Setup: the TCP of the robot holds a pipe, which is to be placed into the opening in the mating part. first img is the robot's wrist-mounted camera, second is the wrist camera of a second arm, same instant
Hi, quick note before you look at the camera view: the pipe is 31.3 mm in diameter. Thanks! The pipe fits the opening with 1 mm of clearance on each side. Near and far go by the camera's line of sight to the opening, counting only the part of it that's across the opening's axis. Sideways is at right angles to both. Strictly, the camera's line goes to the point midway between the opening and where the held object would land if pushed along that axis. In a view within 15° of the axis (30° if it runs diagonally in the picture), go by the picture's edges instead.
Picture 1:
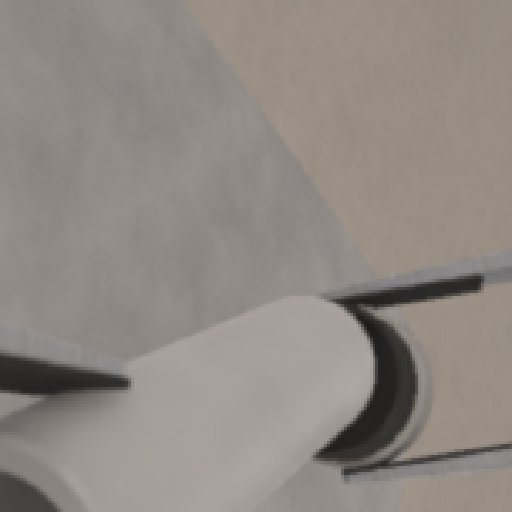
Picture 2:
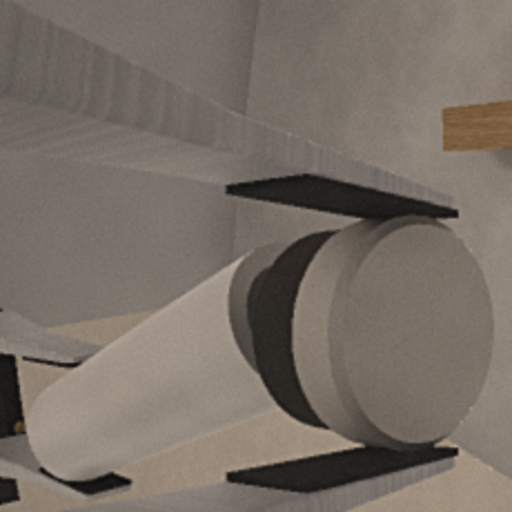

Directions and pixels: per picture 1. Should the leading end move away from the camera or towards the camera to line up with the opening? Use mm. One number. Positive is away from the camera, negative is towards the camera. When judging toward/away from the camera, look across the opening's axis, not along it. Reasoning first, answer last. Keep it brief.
Picture 1: leading end at (305, 366), opening at (327, 380)
Picture 2: leading end at (295, 317), opening at (331, 329)
Let g be the gap along the axis, d the offset away from picture 1's camera, and s the offset downward in picture 1
s ≈ -1.3 mm
In picture 1 it looks 5.6 mm out along the axis: 0.33 g + 0.94 d + 0.01 s = 5.6
In picture 2 it looks 7.1 mm out along the axis: 0.65 g - 0.65 d - 0.39 s = 7.1
Solving: g = 11.9 mm, d = 1.8 mm
=> -1.8

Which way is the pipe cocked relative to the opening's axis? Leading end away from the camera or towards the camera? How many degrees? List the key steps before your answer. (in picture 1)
Leading end at (305, 366)
50 mm back along its center line: (221, 418)
If it were straight, that would be at (209, 333)
The difference has a component of 32.8 px towards the camera
At about 5.13 px/mm, that's 32.8 / 5.13 = 6.4 mm
Its tail end leans asin(6.4 / 50) = 7° that way, so its leading end points away from the camera
=> 7° away
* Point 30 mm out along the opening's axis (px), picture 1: (280, 364)
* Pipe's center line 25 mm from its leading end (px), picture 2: (230, 350)
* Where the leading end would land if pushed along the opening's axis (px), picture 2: (335, 319)
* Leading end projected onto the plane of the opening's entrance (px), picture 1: (322, 372)

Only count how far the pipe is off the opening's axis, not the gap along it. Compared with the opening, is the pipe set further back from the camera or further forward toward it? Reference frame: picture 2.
Further back

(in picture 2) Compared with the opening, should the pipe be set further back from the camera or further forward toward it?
Further forward
